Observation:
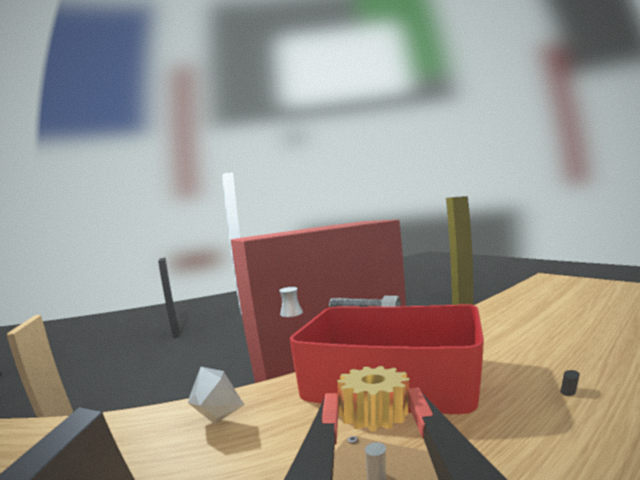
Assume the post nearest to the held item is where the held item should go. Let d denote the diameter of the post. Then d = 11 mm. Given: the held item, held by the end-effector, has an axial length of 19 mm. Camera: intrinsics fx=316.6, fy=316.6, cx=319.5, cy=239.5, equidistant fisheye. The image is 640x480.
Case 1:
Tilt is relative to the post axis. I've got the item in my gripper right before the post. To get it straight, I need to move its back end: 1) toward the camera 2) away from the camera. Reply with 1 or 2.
1

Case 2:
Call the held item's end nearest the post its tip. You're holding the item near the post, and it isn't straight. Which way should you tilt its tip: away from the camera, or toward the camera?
away

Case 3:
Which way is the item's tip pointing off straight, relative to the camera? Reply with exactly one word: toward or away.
toward

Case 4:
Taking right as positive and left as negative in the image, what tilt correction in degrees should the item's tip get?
2.8°
